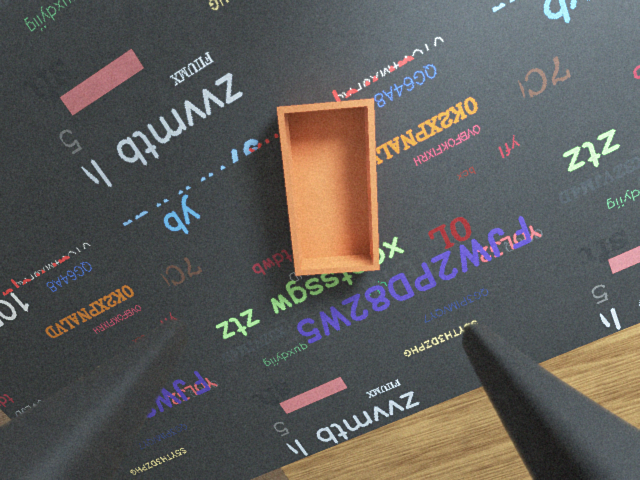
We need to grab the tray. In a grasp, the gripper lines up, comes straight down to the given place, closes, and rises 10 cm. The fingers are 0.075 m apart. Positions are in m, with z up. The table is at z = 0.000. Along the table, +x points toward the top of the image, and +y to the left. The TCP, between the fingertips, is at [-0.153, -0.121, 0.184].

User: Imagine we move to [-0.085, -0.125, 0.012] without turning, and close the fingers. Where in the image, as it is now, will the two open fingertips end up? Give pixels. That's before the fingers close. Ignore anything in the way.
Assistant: [275, 96] and [390, 96]

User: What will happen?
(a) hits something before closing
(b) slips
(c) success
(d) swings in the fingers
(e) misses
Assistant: b

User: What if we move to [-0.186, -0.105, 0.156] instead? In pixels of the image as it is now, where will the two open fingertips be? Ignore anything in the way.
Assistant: [180, 364] and [381, 368]

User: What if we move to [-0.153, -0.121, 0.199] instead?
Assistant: [164, 365] and [484, 370]

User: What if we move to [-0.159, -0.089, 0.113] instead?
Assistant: [174, 255] and [336, 257]

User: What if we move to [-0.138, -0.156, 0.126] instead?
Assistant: [319, 222] and [504, 224]

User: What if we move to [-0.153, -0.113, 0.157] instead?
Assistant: [193, 286] and [412, 289]

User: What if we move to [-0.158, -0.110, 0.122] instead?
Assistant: [214, 263] and [386, 265]
